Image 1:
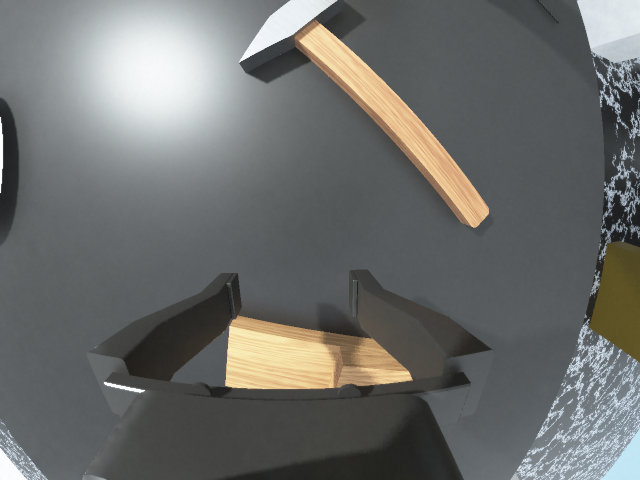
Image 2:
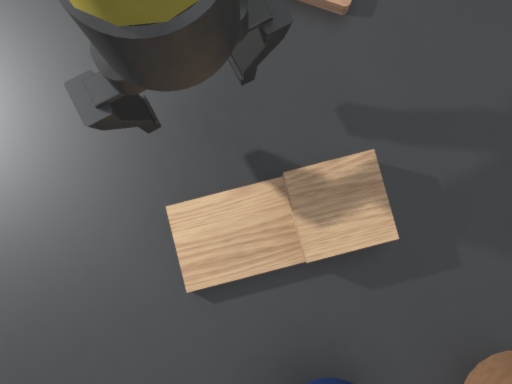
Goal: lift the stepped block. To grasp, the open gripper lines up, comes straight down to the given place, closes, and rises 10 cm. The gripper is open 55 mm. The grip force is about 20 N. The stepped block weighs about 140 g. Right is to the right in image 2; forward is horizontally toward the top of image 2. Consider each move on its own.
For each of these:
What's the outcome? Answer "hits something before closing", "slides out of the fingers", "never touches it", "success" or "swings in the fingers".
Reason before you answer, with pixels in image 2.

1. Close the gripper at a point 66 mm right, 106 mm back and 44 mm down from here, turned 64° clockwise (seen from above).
Open fingertips: [264, 240] and [331, 289]
Their height above the table: 21 mm
Way in: clear.
The fingers overlap it by 21 mm from their tips.
They meet a corner or a slope.
That's too steep for friction to hold.
Answer: slides out of the fingers

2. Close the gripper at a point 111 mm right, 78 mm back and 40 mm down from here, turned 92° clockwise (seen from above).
Open fingertips: [347, 185] and [384, 260]
Their height above the table: 26 mm
Way in: a finger hits the stepped block at [338, 188].
Answer: hits something before closing
